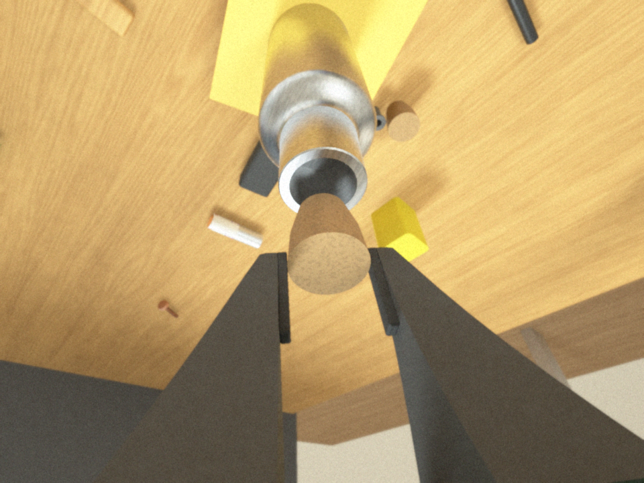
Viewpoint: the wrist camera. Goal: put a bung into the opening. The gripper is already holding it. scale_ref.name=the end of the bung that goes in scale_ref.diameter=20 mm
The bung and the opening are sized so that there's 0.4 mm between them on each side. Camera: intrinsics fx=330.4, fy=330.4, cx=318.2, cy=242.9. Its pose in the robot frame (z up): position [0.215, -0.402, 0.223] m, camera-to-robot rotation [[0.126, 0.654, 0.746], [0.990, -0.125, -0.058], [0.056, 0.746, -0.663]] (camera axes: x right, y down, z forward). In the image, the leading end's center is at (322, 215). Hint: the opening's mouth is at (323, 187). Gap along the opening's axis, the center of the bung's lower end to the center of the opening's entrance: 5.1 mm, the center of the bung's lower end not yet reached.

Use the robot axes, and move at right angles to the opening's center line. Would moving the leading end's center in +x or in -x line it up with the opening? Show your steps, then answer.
Move right ≈ 1.1 mm, along [0.04, 1.00, 0.00]
Move away from the camera ≈ -6.7 mm, along [1.00, -0.04, 0.00]
x: 1.1 × 0.04 + -6.7 × 1.0 = -6.7 mm
Answer: -x

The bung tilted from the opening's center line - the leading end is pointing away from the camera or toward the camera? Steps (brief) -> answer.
If it were straight, the bung would be seen about 44° from end-on
It's seen about 34° from end-on
Its tail end leans 44 - 34 = 10° toward the camera, so its leading end points away from the camera
Answer: away

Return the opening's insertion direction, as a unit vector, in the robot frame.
[0.00, 0.00, -1.00]

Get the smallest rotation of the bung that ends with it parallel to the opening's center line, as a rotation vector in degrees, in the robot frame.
[2, 10, 0]

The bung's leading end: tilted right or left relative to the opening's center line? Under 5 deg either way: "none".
none

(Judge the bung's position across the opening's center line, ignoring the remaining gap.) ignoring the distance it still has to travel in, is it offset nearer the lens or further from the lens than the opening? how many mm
further from the lens, 6.7 mm

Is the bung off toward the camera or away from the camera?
away from the camera
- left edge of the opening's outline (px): (289, 190)
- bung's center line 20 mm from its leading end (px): (327, 257)
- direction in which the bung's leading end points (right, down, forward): [-0.06, -0.62, 0.78]
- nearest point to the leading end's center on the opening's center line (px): (324, 198)
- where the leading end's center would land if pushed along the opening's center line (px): (321, 203)
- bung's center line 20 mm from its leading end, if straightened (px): (327, 266)
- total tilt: 10 deg
